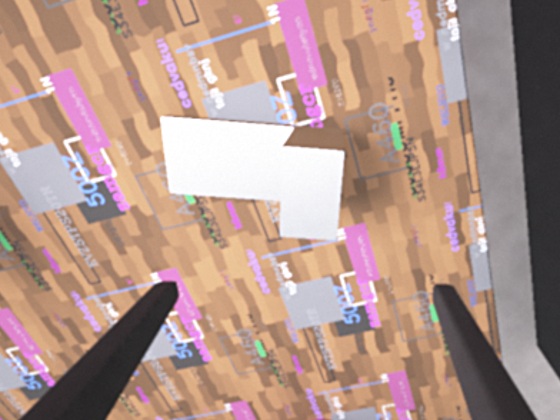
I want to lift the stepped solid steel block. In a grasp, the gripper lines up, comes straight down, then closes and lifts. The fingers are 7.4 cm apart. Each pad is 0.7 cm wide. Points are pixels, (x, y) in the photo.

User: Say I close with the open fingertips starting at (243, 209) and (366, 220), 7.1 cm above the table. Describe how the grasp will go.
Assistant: The fingers miss it, and close on air.
